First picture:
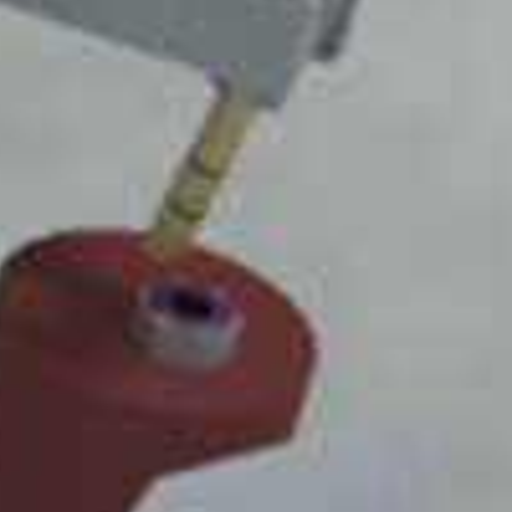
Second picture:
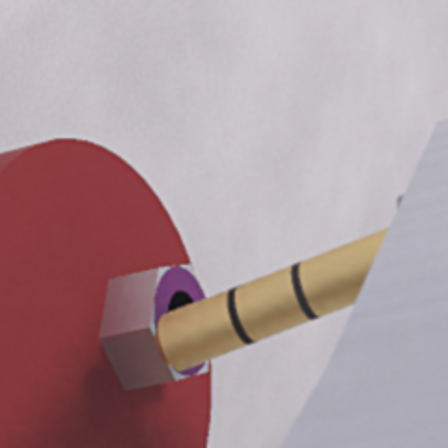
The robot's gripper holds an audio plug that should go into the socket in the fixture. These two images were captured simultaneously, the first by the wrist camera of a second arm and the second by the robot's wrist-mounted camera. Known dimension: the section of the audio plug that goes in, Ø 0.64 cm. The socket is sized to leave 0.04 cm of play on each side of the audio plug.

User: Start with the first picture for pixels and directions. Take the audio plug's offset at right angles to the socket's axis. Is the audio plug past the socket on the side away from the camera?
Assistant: Yes
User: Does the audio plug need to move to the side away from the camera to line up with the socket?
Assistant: No
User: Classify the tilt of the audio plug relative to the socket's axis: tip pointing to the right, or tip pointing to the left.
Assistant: Left
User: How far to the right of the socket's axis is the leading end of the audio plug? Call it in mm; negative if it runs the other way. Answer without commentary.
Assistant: -6.1
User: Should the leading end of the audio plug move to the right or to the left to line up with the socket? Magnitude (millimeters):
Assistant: Right, 6.1 mm
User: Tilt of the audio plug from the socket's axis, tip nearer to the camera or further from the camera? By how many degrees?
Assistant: Further, 2°
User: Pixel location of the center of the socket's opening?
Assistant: (191, 306)
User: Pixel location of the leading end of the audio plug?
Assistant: (160, 254)
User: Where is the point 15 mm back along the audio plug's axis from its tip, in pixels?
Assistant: (202, 172)
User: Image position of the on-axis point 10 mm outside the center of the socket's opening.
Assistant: (207, 246)
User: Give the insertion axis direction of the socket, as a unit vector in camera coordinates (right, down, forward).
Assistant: [-0.28, 0.79, 0.55]
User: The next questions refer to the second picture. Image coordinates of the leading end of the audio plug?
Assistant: (165, 345)
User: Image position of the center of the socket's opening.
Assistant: (183, 320)
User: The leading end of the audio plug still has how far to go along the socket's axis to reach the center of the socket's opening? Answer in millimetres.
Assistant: 2.7 mm
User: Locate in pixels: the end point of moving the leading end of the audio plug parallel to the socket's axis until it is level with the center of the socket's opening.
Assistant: (143, 350)
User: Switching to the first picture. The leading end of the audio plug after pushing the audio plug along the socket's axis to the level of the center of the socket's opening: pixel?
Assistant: (156, 269)
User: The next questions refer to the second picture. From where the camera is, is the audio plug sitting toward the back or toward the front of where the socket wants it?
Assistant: front
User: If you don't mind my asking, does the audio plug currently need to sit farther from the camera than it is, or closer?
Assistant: farther
